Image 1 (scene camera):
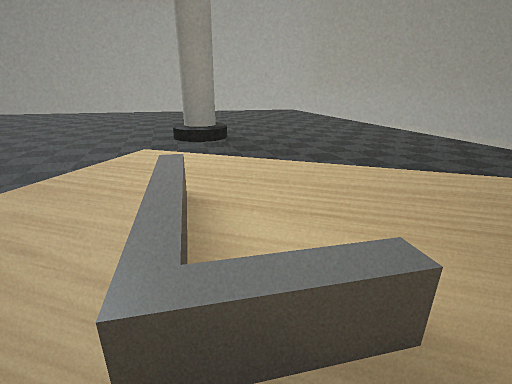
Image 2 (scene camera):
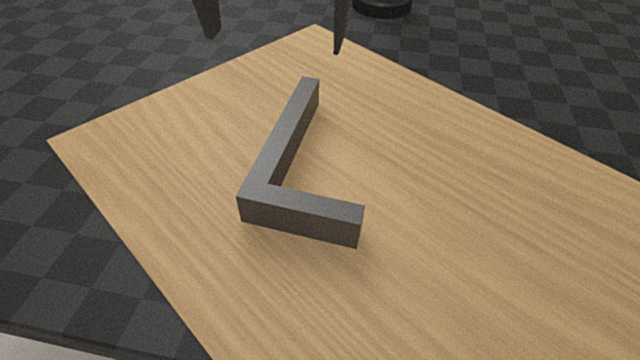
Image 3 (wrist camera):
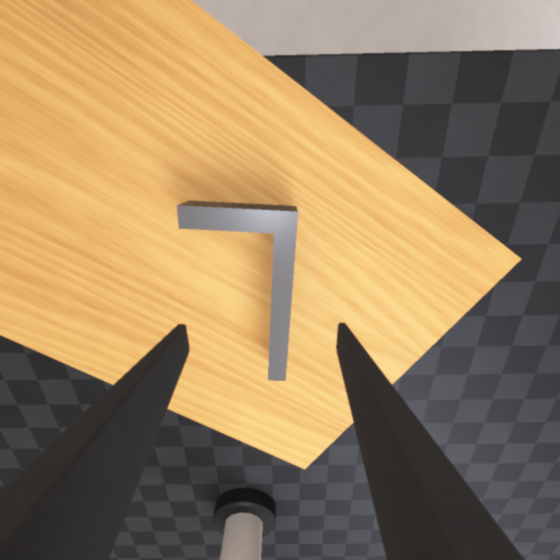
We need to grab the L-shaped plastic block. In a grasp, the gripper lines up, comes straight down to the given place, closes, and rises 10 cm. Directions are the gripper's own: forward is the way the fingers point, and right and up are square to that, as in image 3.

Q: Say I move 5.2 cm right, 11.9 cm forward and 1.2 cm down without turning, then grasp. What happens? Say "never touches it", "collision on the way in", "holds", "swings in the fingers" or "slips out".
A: collision on the way in

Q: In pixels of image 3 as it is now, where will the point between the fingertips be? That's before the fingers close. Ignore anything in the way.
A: (327, 272)
